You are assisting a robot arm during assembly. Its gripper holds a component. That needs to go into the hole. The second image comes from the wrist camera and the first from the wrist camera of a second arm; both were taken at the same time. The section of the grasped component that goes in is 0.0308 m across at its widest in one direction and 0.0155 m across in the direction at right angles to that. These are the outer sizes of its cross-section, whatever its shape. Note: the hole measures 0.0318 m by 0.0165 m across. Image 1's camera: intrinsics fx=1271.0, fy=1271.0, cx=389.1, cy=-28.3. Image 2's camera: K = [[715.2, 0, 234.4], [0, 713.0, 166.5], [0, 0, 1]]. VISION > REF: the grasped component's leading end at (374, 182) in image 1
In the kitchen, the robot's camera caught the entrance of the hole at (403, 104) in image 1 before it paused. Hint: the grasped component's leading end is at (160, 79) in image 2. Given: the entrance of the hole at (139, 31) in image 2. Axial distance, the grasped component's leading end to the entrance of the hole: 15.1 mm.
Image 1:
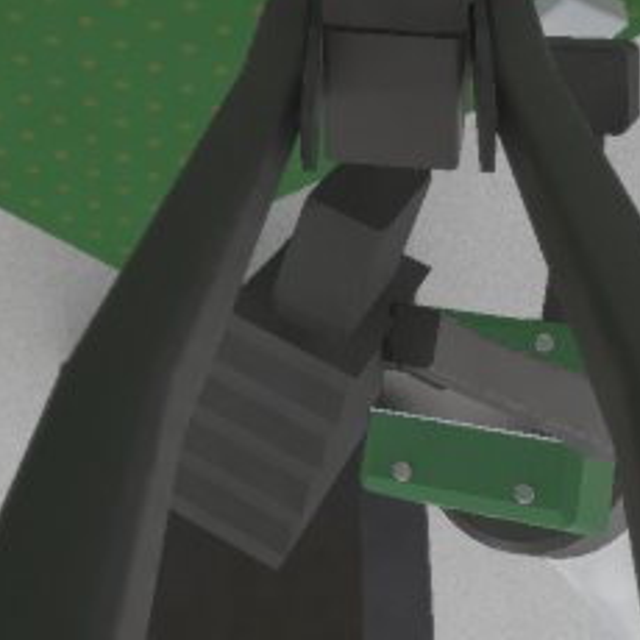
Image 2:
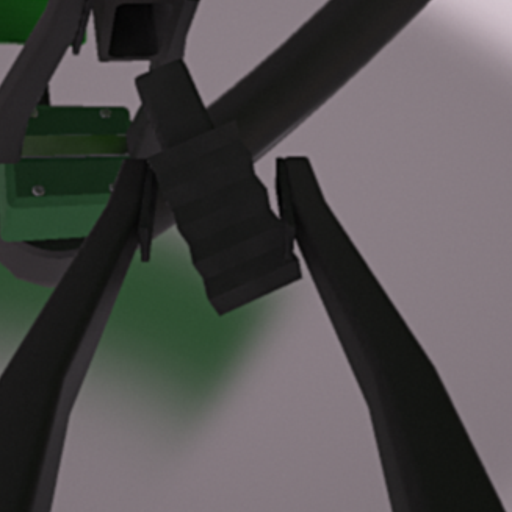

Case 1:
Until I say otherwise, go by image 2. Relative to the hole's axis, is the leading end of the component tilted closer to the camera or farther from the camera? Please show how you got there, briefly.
If it were straight, the component would be seen about 64° from end-on
It's seen about 76° from end-on
Its tail end leans 76 - 64 = 12° farther from the camera, so its leading end points closer to the camera
So: closer

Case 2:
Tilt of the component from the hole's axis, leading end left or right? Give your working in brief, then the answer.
Leading end at (160, 79)
50 mm back along its center line: (228, 232)
If it were straight, that would be at (184, 241)
The difference has a component of 46.3 px right
At about 3.51 px/mm, that's 46.3 / 3.51 = 13.2 mm
Its tail end leans asin(13.2 / 50) = 15° that way, so its leading end points left
So: left

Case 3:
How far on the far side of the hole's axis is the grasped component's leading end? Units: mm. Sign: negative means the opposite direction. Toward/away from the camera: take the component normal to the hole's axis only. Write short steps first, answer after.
Image 2: leading end at (160, 79), hole at (139, 31)
Image 1: leading end at (374, 182), hole at (403, 104)
Let g be the gap along the axis, d the offset away from image 2's camera, and s the offset to the right in image 2
s ≈ 4.2 mm
In image 2 it looks 14.8 mm out along the axis: 0.87 g + 0.49 d - 0.01 s = 14.8
In image 1 it looks -5.1 mm across the axis (right is positive): -0.3 d - 0.95 s = -5.1
Solving: g = 15.0 mm, d = 3.7 mm
So: 3.7

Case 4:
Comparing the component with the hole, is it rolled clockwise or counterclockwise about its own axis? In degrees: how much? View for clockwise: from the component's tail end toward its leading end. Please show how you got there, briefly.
Across its leading end, its midline runs from (137, 89) to (182, 70)
Matched to the hole, that would run from (137, 87) to (182, 72)
So it's rolled about 14° counterclockwise
So: 14° counterclockwise

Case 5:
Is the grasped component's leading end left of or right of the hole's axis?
right

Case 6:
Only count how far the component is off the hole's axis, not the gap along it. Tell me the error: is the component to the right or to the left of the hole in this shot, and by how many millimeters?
To the right, 4.2 millimeters

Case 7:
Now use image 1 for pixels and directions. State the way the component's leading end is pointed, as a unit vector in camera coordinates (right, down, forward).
[0.32, -0.89, -0.33]

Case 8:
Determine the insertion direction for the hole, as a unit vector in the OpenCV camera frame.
[0.01, -0.90, -0.44]

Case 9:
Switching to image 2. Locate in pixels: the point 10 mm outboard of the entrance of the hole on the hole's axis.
(143, 61)

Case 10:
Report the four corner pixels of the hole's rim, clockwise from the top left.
(116, 3), (174, 2), (158, 56), (107, 57)

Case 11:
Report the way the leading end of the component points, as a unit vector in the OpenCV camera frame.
[-0.41, -0.91, 0.09]

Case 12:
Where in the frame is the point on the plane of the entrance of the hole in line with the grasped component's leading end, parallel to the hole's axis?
(153, 35)

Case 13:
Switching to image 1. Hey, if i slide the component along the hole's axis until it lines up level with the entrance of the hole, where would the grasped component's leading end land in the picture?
(374, 110)

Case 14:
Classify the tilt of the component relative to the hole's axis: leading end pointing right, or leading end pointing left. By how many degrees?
18° right
